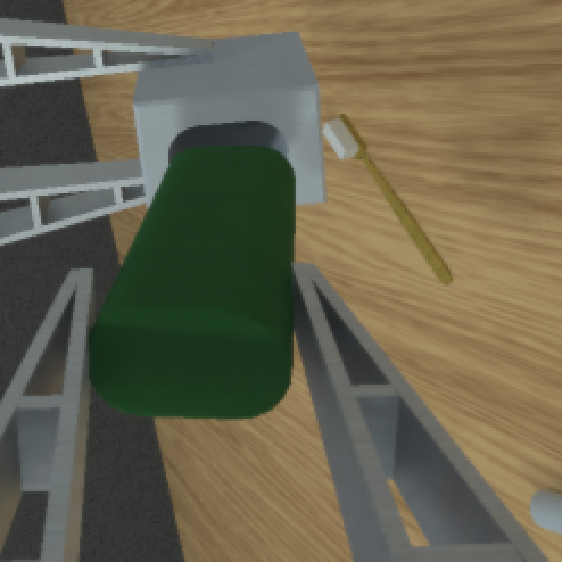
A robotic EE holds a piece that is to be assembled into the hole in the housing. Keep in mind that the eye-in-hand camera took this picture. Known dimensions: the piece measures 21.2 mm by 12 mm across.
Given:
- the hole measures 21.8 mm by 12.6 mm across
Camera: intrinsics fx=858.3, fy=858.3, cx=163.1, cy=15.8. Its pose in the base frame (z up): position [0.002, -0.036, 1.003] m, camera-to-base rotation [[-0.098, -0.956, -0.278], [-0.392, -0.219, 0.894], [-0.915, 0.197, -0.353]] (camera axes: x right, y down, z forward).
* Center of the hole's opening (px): (227, 155)
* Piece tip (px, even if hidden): (230, 180)
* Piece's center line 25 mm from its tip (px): (215, 243)
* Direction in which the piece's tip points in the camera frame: [0.16, -0.15, 0.98]
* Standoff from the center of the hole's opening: 15.5 mm
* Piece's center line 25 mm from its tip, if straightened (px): (237, 266)
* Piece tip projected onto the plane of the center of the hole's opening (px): (226, 140)
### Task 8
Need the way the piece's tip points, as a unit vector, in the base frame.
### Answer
[-0.14, 0.84, -0.52]
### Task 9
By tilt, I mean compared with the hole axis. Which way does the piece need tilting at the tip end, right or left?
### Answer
Left
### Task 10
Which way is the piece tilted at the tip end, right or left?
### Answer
Right
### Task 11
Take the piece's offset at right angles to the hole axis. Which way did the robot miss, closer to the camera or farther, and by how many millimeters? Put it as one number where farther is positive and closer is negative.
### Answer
-2.9 mm
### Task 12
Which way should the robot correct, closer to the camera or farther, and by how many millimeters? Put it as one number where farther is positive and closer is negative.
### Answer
+2.9 mm
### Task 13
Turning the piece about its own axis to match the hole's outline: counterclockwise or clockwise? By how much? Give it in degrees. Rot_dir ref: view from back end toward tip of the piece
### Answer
Counterclockwise, 2.2 degrees
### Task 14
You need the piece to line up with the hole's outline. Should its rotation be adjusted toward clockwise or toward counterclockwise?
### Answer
It should be adjusted toward counterclockwise.
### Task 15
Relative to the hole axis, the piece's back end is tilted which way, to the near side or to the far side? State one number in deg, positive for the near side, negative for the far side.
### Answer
8.3
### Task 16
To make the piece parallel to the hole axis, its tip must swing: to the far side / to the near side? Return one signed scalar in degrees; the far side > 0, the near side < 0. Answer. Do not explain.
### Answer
-8.3
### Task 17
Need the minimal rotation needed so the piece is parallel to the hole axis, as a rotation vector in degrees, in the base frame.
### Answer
[6, -4, -7]
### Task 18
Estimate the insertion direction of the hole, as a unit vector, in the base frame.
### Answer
[0.00, 0.90, -0.43]
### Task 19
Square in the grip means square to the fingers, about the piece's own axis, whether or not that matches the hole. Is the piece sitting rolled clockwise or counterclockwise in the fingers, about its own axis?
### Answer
Counterclockwise
